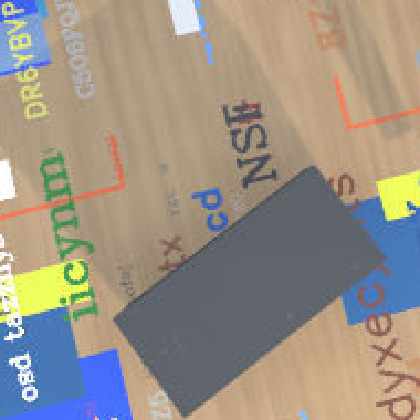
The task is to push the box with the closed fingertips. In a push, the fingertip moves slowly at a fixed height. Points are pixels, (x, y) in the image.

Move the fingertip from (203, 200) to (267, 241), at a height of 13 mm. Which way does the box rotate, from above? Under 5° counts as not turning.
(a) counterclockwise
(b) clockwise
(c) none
b
